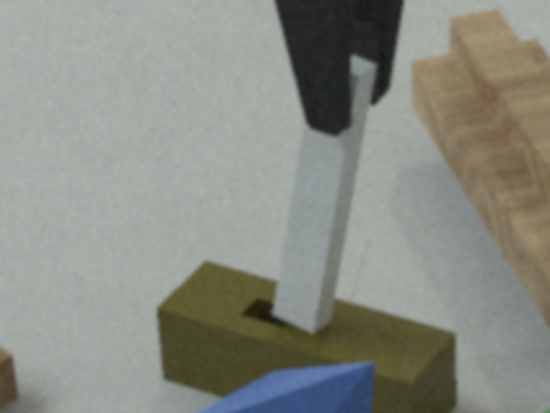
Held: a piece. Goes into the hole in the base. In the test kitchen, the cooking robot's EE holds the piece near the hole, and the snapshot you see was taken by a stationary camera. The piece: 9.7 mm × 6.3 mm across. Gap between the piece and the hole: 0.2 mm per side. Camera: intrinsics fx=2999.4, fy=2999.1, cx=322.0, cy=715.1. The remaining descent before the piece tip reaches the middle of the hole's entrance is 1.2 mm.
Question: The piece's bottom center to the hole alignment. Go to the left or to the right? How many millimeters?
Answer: 6.0 mm left

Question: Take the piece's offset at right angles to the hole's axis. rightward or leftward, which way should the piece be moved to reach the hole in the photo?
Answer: leftward

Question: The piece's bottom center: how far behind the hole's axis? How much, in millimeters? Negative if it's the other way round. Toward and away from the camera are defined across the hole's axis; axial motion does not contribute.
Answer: -4.0

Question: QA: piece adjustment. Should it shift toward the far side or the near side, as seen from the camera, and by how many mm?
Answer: Far side, 4.0 mm

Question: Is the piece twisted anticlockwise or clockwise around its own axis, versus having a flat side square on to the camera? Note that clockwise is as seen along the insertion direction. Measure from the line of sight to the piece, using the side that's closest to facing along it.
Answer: clockwise

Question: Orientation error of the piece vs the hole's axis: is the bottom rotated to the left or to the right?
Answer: left
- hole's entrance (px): [270, 312]
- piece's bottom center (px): [301, 317]
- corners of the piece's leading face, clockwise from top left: [272, 314], [289, 302], [330, 321], [313, 333]
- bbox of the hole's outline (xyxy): [240, 297, 301, 328]
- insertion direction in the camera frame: [0.04, 0.74, 0.67]
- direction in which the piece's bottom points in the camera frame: [-0.15, 0.76, 0.63]
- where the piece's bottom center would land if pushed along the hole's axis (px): [301, 322]
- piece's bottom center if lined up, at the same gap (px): [270, 307]
